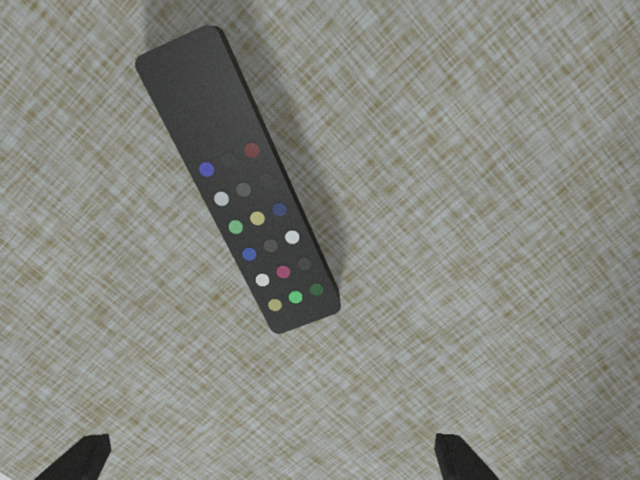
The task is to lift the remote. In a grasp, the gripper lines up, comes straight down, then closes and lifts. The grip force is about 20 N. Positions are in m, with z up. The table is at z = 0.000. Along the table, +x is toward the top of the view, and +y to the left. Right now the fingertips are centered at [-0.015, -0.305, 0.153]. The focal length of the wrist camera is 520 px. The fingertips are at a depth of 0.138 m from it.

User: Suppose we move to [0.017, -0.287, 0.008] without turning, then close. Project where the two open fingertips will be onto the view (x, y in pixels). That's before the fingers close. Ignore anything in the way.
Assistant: [170, 180] and [341, 181]

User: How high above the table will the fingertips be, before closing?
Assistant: 0.008 m

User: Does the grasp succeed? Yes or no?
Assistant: Yes

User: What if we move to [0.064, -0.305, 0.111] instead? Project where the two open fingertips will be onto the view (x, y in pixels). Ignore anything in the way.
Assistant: [123, 111] and [424, 114]

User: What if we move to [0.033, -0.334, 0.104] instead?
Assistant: [236, 210] and [503, 211]
